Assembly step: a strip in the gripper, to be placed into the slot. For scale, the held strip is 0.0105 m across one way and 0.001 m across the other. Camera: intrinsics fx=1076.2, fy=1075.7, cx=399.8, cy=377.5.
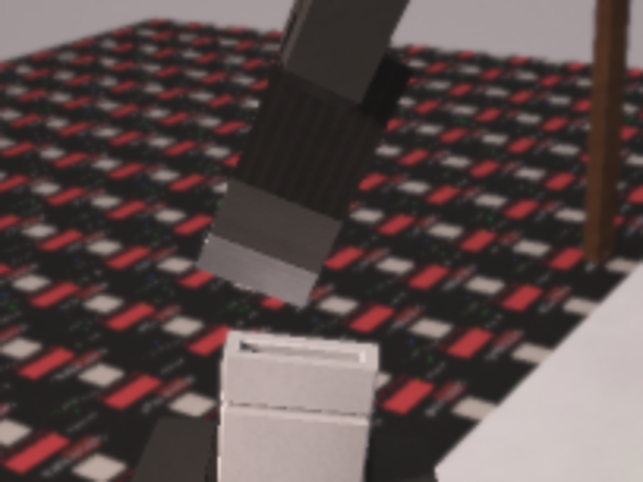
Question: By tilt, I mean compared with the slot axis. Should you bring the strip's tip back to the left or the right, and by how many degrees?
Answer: The right, 16°

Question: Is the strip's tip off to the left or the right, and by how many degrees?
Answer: The left, 16°

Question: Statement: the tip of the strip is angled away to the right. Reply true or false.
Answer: false

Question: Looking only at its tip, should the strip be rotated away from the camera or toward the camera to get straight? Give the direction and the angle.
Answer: Toward the camera, 8°

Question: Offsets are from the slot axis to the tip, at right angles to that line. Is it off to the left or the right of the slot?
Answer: left

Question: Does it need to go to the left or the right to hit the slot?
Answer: right
